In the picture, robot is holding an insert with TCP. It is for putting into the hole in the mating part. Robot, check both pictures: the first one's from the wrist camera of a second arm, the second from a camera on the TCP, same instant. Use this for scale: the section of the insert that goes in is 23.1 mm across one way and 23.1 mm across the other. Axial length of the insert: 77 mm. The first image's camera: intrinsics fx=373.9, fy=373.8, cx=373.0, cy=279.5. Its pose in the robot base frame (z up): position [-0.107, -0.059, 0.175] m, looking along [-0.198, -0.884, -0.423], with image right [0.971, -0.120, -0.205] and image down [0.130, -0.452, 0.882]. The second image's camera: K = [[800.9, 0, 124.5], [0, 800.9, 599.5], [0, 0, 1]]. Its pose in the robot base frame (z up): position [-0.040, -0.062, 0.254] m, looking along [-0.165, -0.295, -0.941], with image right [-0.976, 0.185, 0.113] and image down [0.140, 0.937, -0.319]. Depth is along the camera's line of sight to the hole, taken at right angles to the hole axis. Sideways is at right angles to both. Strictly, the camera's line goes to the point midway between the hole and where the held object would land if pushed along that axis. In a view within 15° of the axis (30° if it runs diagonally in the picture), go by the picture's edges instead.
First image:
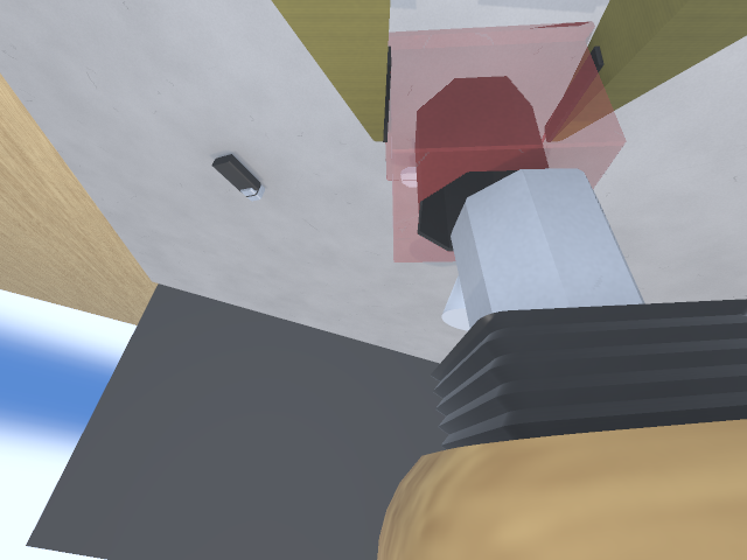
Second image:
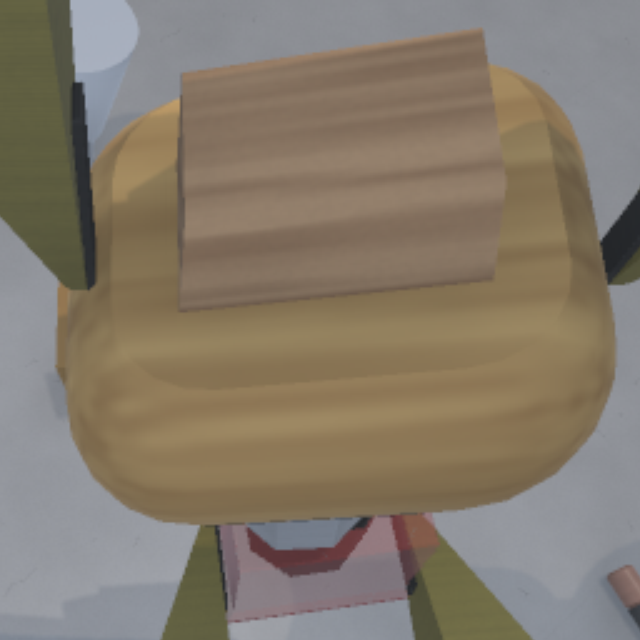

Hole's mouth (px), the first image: (483, 217)
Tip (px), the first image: (519, 213)
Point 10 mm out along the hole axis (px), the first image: (490, 262)
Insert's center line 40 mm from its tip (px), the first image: (599, 463)
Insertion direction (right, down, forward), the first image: [0.01, -0.89, 0.45]
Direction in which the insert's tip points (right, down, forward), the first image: [-0.08, -0.89, 0.46]
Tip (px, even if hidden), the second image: (300, 489)
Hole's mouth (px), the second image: (320, 468)
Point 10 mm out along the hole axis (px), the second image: (329, 442)
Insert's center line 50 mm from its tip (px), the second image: (316, 316)
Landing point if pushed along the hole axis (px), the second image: (298, 495)
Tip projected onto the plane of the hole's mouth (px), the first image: (516, 201)

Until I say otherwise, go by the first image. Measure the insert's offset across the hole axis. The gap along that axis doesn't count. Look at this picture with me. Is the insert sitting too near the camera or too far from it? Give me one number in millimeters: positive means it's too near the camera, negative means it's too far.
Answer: +3 mm

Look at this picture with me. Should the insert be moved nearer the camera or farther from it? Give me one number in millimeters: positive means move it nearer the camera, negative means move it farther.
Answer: -3 mm

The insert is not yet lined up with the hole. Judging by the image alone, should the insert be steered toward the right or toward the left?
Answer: Toward the left

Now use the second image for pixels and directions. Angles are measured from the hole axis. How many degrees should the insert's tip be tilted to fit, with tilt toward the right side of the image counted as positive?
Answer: -5°

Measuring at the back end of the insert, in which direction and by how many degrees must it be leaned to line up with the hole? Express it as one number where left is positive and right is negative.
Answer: -5°

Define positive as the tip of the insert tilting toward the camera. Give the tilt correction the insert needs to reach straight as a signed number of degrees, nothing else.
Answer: 2

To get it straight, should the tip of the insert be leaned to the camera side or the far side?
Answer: Lean it 2° to the camera side.
